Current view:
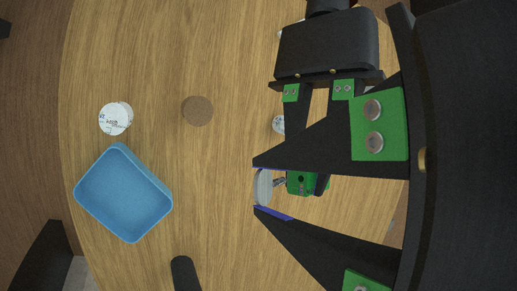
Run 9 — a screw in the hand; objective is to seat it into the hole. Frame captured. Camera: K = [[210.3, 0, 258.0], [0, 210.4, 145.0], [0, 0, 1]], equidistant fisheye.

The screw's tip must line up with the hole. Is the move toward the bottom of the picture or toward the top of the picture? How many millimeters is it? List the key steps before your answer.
Tip at (283, 180), hole at (300, 178)
Gap along the axis ≈ 20.7 mm
Pushed straight in, it lands at (300, 176)
Its miss has a component of 1.9 px toward the top of the picture
Scale that way ≈ 1.34 px/mm
Offset = 1.9 / 1.34 = 1.4 mm
=> 1.4 mm down

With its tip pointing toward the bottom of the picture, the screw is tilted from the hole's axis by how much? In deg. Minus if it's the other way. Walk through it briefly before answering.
Tip at (283, 180)
30 mm back along its center line: (257, 188)
If it were straight, that would be at (249, 185)
The difference has a component of 4.1 px toward the bottom of the picture
At about 1.79 px/mm, that's 4.1 / 1.79 = 2.3 mm
Its rear end leans asin(2.3 / 30) = 4° that way, so its tip points toward the top of the picture
=> -4

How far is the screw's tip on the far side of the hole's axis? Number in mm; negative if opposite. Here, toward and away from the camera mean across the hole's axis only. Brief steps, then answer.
Tip at (283, 180), hole at (300, 178)
Gap along the axis ≈ 20.7 mm
Pushed straight in, it lands at (300, 176)
Its miss has a component of 0.4 px to the near side
Scale that way ≈ 1.1 px/mm
Offset = 0.4 / 1.1 = 0.4 mm
=> -0.4

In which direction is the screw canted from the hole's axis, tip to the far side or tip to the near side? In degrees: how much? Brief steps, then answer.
If it were straight, the screw would be seen about 40° from end-on
It's seen about 30° from end-on
Its rear end leans 40 - 30 = 10° to the near side, so its tip points to the far side
=> 10 degrees to the far side
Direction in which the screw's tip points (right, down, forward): [0.57, -0.02, 0.82]
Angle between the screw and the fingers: 63 degrees
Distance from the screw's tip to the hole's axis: 1.5 mm
